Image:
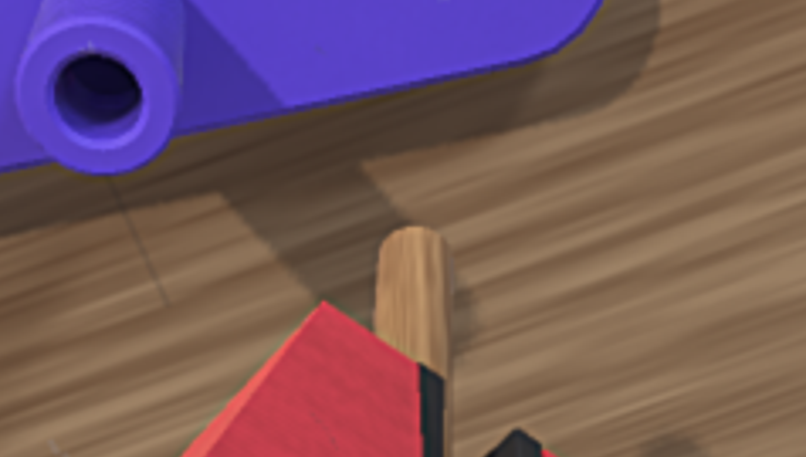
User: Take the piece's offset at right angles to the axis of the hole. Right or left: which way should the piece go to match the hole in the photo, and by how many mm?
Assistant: Left, 21 mm
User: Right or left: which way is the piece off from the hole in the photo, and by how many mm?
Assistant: Right, 21 mm
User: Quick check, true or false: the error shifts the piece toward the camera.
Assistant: False
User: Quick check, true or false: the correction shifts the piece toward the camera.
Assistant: True
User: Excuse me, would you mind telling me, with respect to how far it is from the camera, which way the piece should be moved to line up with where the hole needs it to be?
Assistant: Nearer the camera
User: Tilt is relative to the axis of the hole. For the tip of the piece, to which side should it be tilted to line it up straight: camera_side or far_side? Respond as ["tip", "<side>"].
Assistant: ["tip", "far_side"]
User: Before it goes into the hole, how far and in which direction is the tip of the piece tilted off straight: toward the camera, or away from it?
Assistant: 10.4° toward the camera
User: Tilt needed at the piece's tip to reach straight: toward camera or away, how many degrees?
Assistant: Away, 10.4°
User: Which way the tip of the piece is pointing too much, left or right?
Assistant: It points too much to the right.
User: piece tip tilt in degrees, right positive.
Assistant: 7.4
